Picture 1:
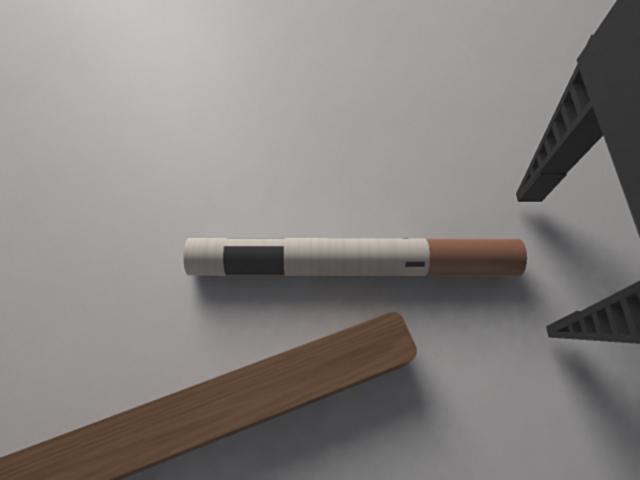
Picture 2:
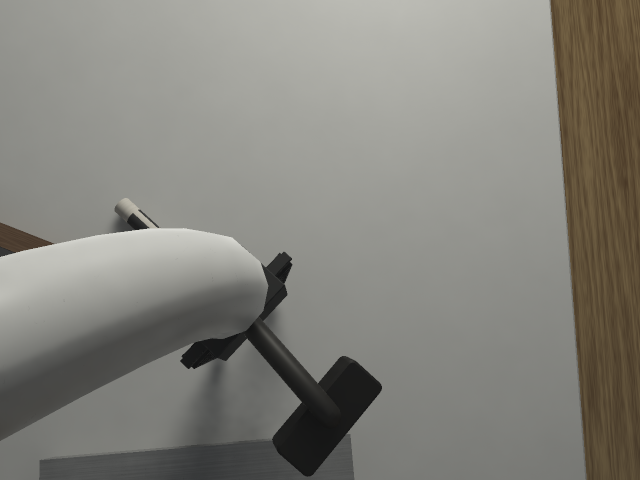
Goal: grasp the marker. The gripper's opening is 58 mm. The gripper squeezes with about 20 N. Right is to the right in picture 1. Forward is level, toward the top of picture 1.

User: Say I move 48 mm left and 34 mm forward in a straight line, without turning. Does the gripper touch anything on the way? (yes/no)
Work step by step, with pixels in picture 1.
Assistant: Path of the gripper's tip: (543, 260) to (423, 191)
Height above the table: 6 mm to 6 mm
After 37 mm, a finger hits the marker at (464, 274).
Answer: yes
